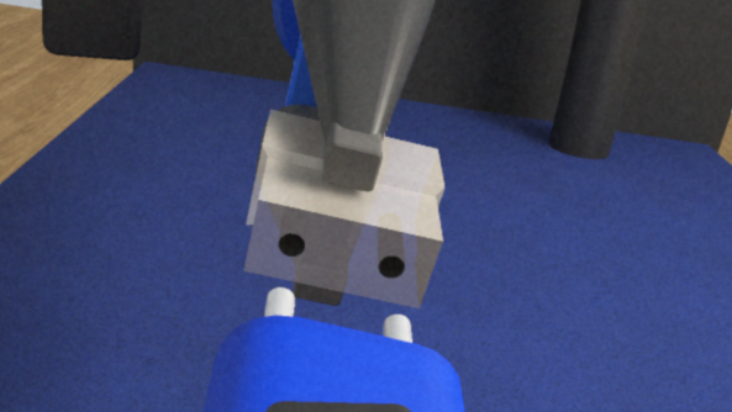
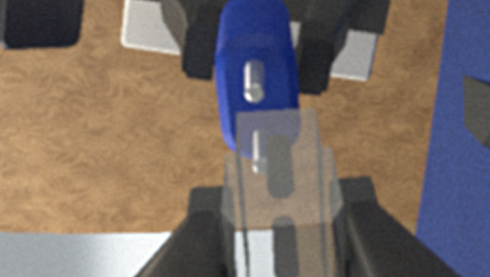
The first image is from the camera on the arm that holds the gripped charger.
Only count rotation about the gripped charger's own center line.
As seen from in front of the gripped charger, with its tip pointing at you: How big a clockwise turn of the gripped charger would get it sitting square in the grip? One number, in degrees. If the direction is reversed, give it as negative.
14

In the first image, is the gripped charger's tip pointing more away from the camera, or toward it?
Away

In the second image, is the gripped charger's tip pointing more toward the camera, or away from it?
Toward
